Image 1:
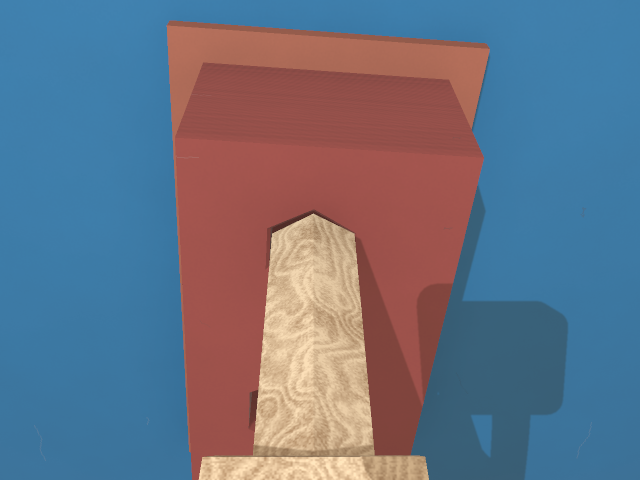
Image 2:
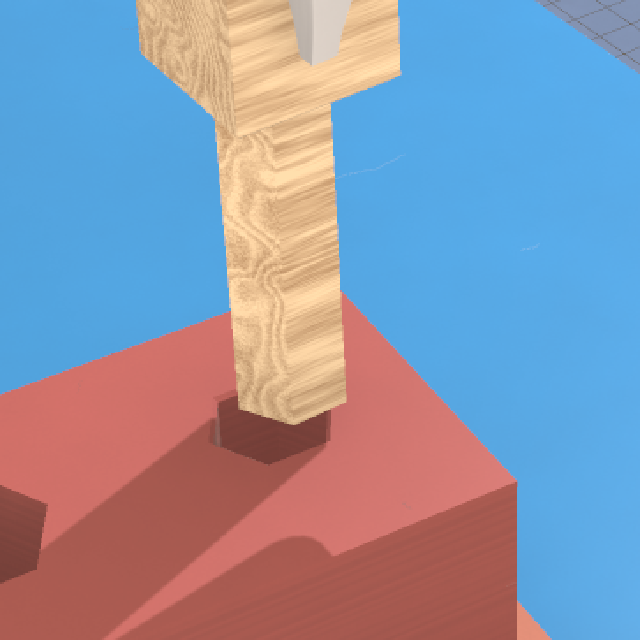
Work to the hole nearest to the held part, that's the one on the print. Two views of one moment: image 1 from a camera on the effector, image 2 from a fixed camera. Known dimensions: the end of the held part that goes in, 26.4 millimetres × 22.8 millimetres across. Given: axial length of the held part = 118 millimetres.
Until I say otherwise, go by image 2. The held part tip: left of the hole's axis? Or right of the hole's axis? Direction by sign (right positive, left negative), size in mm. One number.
+5
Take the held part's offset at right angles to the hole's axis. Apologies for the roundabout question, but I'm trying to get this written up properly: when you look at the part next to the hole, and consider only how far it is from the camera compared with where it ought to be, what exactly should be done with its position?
Move it closer to the camera
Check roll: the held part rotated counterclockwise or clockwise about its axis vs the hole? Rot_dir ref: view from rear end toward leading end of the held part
counterclockwise
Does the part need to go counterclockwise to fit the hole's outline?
No
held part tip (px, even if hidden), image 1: [313, 250]
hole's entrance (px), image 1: [310, 251]
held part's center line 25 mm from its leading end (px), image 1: [313, 308]
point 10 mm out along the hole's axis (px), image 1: [310, 272]
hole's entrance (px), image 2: [271, 418]
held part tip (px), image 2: [292, 389]
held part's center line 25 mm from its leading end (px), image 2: [285, 298]
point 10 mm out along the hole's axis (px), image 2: [268, 383]
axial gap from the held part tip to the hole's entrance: 6 mm
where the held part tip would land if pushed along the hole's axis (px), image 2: [293, 412]
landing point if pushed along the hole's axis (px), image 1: [313, 237]
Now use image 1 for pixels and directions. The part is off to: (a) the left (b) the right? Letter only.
b
